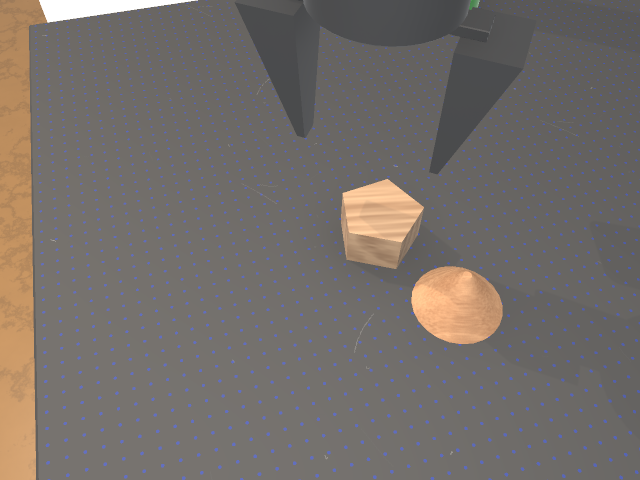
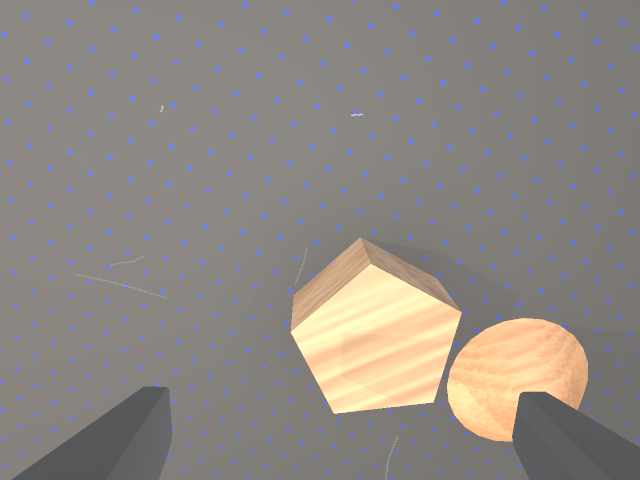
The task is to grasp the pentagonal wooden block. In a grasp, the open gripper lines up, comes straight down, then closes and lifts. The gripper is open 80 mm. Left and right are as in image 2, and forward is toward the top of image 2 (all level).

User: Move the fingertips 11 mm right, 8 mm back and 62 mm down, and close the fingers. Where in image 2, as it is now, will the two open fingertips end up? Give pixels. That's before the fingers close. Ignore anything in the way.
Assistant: (253, 321) and (471, 324)

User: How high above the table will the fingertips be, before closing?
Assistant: 13 mm

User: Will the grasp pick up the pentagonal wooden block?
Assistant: Yes

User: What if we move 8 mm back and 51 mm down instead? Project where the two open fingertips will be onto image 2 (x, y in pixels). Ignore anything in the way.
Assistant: (216, 337) and (449, 340)

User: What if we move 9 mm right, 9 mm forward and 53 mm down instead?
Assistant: (241, 287) and (477, 291)

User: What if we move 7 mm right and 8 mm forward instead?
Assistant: (198, 381) and (549, 386)

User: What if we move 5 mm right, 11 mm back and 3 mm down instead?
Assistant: (199, 440) and (525, 443)
